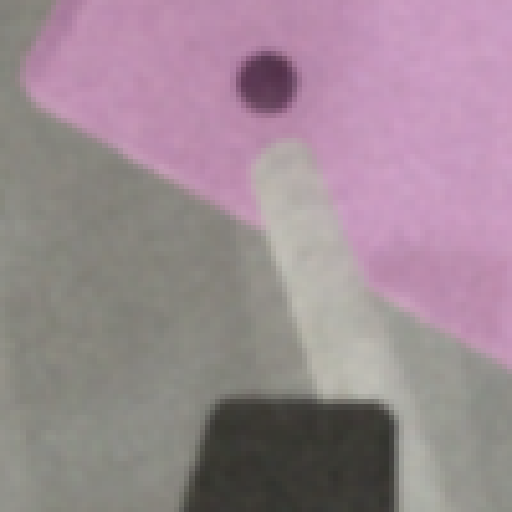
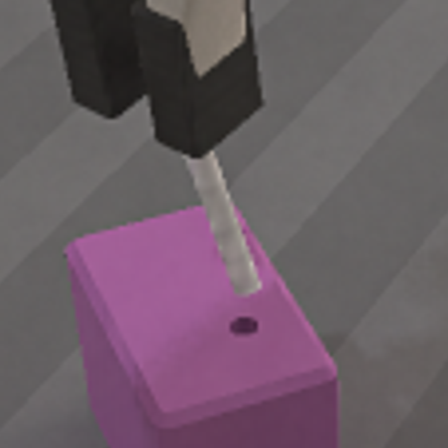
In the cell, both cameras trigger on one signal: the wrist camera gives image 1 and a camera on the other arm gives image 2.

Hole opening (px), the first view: (267, 83)
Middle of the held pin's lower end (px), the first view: (284, 171)
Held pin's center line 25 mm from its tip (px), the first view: (384, 447)
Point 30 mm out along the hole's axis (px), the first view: (180, 399)
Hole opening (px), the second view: (243, 326)
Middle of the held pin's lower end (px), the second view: (247, 289)
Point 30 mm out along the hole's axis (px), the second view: (233, 182)
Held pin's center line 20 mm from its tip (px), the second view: (209, 183)
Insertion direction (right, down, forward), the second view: [0.01, 0.69, 0.72]
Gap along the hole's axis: 4.7 mm
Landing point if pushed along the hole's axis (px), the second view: (249, 310)
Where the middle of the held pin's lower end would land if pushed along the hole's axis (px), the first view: (293, 132)

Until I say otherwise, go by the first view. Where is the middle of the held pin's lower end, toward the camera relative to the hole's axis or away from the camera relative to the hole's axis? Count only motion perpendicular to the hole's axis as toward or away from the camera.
Away

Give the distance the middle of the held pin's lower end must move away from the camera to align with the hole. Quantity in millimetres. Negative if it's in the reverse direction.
-3.2

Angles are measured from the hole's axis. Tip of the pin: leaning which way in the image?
Left

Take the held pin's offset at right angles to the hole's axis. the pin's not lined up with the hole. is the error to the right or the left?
to the right

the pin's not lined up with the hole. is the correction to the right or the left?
to the left

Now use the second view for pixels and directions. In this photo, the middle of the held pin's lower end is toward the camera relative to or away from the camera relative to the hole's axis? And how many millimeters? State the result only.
Away, 4.1 mm

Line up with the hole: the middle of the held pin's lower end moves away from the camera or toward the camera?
Toward
